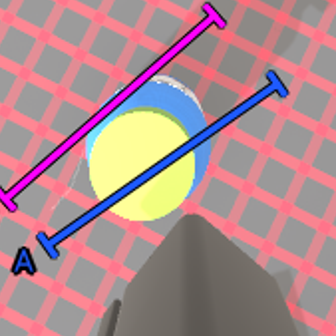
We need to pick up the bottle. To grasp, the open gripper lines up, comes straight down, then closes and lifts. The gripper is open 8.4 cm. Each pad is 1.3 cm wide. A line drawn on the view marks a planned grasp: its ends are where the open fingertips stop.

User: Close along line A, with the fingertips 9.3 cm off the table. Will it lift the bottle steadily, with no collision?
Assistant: Yes.
